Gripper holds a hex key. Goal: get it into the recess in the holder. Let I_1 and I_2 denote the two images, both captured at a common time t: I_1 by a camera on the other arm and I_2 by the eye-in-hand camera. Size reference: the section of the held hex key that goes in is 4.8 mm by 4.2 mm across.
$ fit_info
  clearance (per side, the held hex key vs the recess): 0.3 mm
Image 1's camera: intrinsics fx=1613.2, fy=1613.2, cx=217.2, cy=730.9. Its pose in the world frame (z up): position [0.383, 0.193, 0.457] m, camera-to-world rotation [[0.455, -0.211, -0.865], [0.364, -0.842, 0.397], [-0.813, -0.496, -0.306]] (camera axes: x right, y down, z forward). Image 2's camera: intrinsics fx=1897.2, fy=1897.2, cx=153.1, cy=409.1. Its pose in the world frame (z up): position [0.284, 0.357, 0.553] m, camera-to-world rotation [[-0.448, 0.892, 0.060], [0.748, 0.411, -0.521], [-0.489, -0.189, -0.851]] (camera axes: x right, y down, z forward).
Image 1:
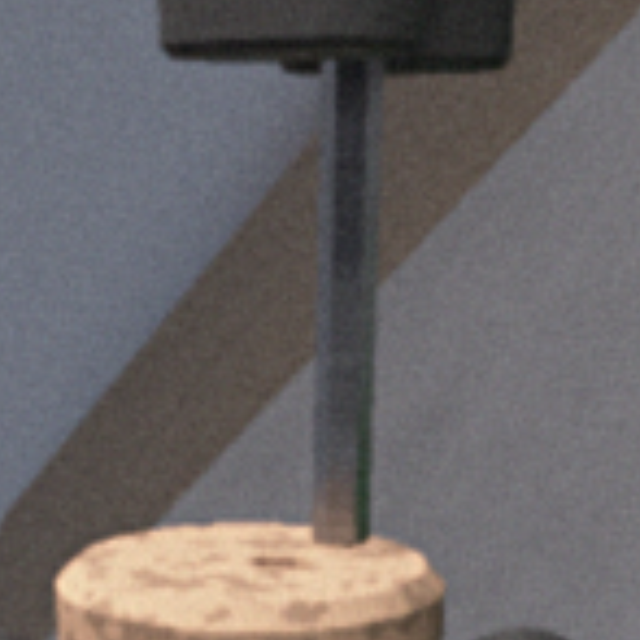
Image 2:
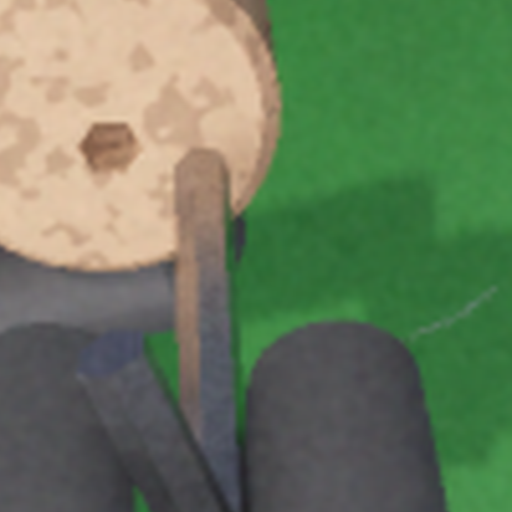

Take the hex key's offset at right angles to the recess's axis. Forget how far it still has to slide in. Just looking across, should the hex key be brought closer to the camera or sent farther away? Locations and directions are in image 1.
closer
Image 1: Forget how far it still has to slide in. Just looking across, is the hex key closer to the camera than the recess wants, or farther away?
farther away
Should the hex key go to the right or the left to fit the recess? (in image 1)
It should go to the left.
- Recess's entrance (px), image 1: (280, 561)
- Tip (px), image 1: (340, 542)
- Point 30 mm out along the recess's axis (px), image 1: (286, 170)
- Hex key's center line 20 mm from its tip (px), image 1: (346, 299)
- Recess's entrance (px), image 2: (110, 148)
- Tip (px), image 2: (201, 167)
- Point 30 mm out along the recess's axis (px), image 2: (105, 345)
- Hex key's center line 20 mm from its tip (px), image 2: (207, 293)
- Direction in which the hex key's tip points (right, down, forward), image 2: [0.00, -0.60, 0.80]
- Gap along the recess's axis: 0.2 mm
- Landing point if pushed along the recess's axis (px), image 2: (201, 166)
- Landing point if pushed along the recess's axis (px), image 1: (340, 544)
